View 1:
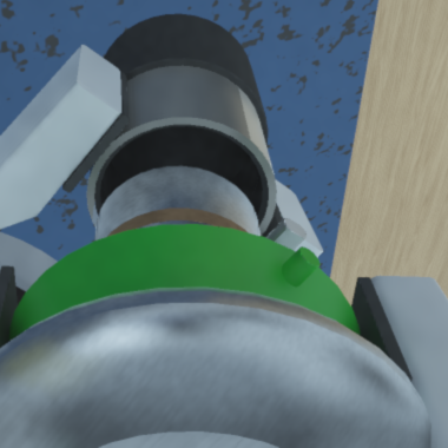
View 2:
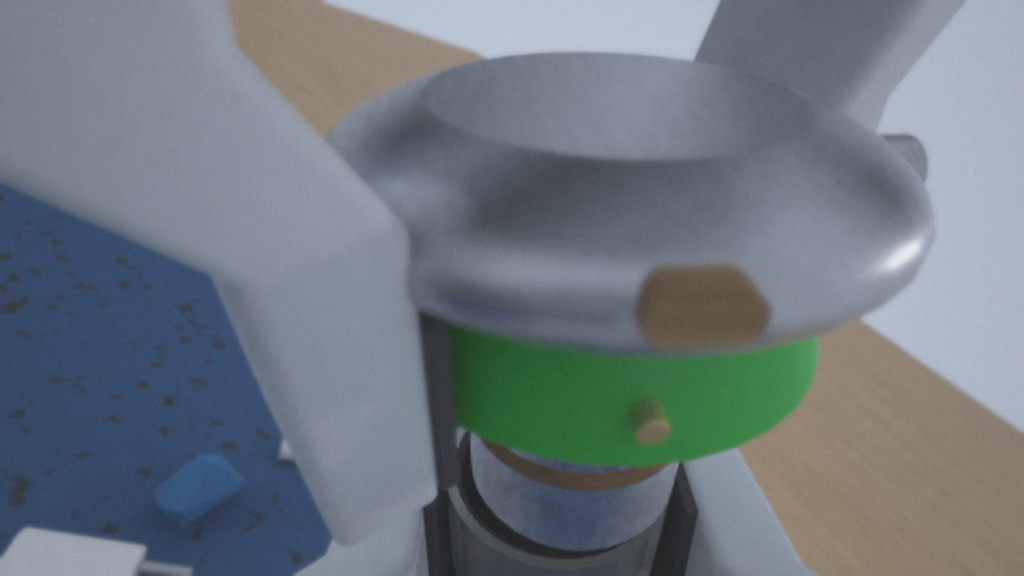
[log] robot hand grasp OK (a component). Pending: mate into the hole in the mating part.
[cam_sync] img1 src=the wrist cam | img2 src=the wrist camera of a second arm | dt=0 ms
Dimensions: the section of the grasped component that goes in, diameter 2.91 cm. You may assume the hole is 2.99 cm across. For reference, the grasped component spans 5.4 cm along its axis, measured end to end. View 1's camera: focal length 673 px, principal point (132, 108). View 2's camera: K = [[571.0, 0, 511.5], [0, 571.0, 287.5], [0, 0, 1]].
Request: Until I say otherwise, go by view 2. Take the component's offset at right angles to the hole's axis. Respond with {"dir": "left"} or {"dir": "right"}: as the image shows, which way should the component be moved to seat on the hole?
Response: {"dir": "left"}
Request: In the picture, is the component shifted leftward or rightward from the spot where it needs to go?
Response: It's shifted rightward.
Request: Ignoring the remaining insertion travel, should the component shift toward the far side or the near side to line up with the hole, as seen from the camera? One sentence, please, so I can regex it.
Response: It should shift toward the far side.
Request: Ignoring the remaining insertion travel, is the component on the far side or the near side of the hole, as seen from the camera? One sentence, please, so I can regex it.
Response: It is on the near side.
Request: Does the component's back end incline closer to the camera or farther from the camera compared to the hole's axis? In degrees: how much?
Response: 0°
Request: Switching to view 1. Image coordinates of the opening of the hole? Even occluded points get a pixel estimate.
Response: (181, 199)
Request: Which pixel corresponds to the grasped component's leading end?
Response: (176, 229)
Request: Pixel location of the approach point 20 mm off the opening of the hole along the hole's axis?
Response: (185, 275)
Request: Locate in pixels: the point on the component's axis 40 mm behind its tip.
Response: (184, 427)
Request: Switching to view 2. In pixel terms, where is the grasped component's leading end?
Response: (570, 463)
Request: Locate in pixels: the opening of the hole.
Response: (557, 462)
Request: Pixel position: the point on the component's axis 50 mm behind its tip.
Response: (606, 127)
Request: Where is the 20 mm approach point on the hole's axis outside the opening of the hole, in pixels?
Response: (565, 365)
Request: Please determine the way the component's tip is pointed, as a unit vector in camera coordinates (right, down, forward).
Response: [-0.01, 0.83, 0.55]
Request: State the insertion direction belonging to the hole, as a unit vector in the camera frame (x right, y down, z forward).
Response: [-0.01, 0.83, 0.55]
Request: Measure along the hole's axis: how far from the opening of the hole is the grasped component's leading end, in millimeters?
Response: 4.1 mm
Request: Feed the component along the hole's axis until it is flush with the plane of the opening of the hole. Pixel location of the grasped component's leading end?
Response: (568, 480)
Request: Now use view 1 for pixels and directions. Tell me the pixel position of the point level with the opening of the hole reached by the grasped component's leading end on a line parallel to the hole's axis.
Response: (176, 215)
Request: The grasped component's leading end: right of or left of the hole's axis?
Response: Left
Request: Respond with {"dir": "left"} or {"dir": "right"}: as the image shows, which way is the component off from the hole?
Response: {"dir": "left"}
